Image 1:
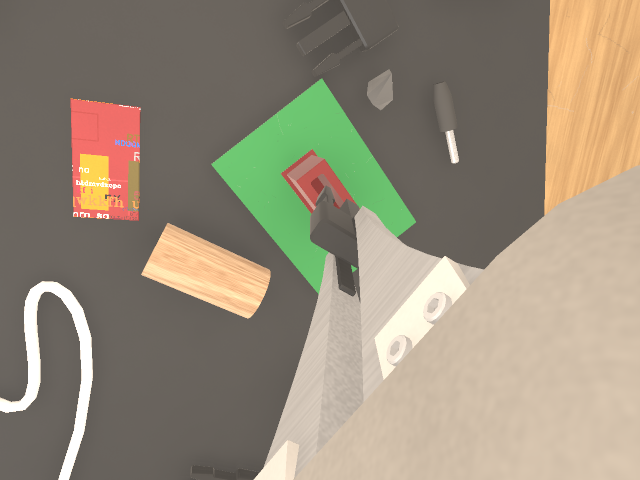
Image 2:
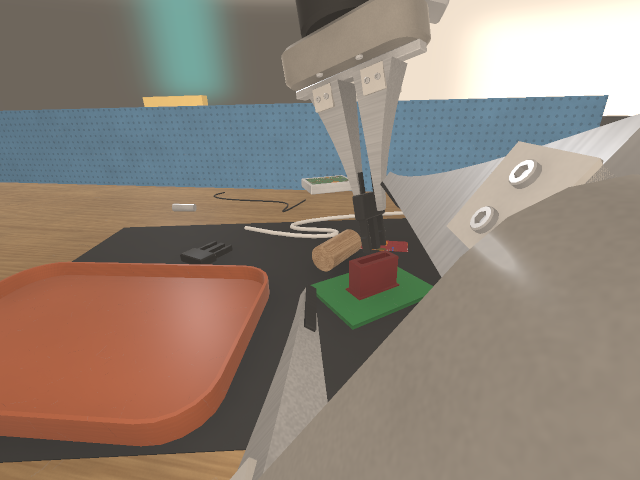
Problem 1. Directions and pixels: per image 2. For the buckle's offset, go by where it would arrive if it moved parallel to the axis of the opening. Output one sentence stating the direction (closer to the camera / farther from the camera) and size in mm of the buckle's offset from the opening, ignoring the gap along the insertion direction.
The buckle is 2.6 mm closer to the camera.
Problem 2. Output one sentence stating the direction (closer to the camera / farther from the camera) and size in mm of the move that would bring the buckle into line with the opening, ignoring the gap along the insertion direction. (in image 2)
Move it 2.6 mm farther from the camera.
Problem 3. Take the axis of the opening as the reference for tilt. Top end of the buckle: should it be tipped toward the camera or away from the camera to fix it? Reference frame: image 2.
toward
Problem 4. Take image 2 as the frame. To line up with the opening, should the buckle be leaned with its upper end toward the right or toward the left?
Its upper end should be leaned toward the right.
